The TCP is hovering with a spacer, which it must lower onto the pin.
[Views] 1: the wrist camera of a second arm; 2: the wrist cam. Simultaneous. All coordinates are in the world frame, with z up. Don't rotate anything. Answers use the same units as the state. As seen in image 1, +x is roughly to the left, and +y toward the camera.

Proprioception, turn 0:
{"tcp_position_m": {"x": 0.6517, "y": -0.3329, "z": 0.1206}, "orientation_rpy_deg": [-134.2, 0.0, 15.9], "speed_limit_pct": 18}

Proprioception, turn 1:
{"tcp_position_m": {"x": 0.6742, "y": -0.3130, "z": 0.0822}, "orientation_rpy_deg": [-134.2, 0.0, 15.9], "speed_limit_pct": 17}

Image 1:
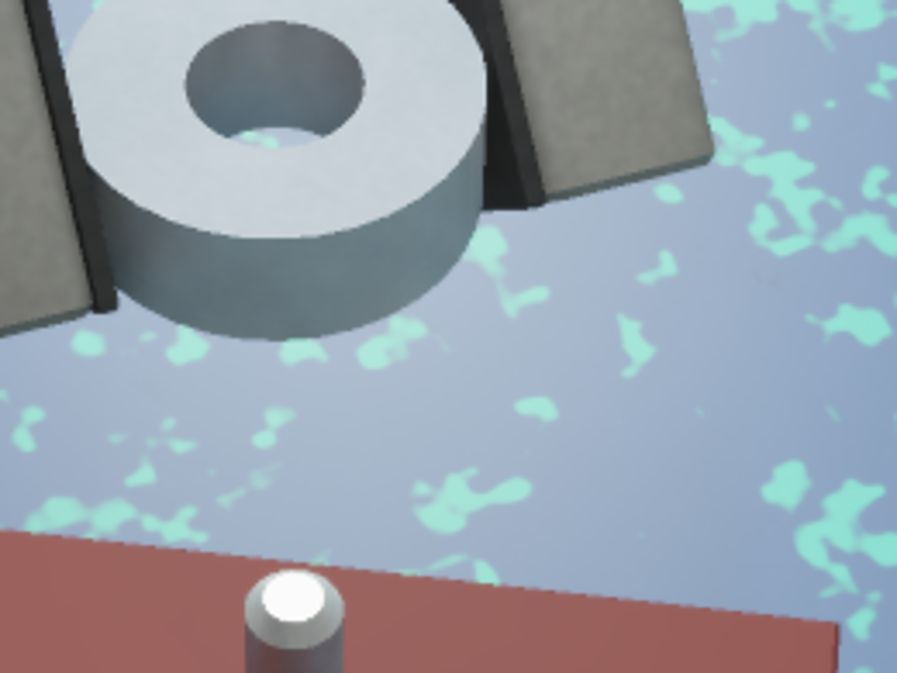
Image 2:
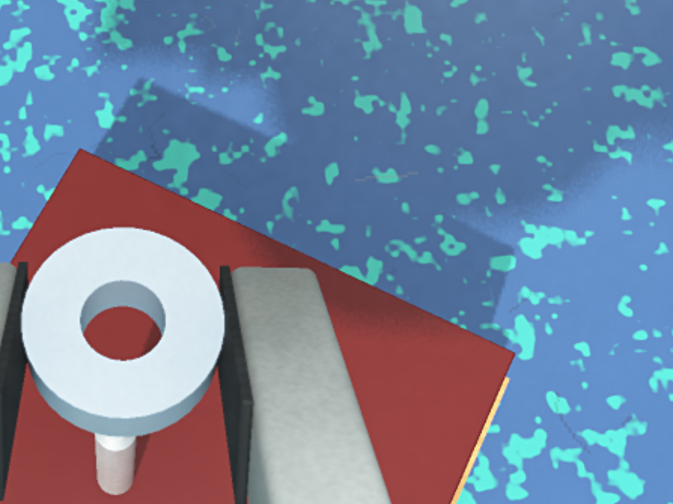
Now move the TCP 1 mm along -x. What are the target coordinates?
{"x": 0.6732, "y": -0.3130, "z": 0.0822}

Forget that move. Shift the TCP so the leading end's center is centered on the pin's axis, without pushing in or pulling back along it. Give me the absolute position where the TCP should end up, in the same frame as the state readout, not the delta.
{"x": 0.6735, "y": -0.3132, "z": 0.0822}

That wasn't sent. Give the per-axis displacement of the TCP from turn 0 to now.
{"x": 0.0225, "y": 0.0199, "z": -0.0384}
